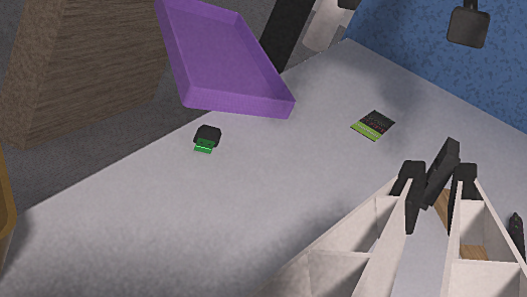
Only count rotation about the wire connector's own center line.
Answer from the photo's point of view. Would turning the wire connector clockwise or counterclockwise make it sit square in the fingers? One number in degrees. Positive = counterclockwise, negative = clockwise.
29.2
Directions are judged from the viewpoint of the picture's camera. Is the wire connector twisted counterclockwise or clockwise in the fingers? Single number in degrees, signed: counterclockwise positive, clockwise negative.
-29.2
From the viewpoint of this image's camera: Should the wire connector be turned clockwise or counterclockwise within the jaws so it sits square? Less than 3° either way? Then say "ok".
Counterclockwise
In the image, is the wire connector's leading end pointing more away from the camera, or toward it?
Away
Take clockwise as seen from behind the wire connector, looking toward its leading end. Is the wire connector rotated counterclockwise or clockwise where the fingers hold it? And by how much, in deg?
Clockwise, 29.2°
